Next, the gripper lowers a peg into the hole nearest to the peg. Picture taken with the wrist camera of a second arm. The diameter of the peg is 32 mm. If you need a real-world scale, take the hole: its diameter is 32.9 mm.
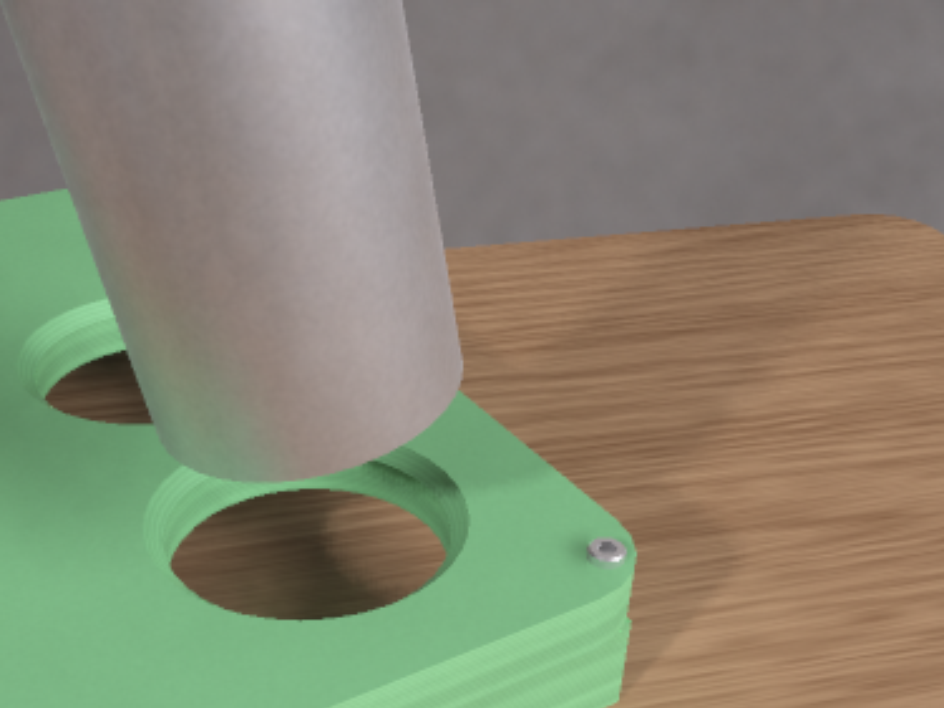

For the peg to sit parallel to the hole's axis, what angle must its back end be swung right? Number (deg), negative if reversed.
11

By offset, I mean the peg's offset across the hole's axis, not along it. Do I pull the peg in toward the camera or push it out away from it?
Push it out away from the camera, 3.9 mm.

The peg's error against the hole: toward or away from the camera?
Toward

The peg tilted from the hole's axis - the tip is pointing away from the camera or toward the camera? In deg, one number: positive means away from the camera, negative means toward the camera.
1

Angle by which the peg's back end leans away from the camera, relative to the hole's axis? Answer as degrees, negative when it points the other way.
-1
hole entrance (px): (307, 515)
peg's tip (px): (308, 388)
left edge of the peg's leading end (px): (156, 417)
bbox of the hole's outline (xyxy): [160, 438, 451, 606]
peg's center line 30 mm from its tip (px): (231, 95)
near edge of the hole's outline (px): (311, 607)
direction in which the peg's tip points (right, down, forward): [0.15, 0.74, 0.66]
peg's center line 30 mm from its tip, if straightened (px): (296, 87)
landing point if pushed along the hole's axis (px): (314, 535)
